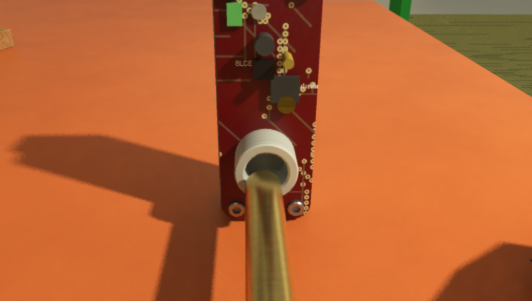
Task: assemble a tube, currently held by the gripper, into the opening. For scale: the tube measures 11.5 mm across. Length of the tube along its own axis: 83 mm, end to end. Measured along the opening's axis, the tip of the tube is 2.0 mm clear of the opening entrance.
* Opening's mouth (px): (266, 173)
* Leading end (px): (263, 186)
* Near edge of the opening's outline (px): (265, 154)
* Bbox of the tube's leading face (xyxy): [245, 170, 280, 201]
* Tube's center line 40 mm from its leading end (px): (269, 270)
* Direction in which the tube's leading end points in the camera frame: [-0.04, -0.44, 0.90]
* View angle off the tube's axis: 31°
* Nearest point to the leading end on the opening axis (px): (266, 176)
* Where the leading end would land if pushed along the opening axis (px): (262, 183)
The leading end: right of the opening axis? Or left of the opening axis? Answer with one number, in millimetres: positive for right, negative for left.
-1.4
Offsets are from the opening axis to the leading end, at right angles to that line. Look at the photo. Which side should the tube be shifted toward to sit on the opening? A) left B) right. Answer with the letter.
B
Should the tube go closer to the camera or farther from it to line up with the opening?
Closer
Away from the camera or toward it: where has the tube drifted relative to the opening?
Away from it
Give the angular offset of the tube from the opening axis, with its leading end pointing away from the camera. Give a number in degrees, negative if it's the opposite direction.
0
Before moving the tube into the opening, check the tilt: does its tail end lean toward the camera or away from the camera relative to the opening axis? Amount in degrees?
0°
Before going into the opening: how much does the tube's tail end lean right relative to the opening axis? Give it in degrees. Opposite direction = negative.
0
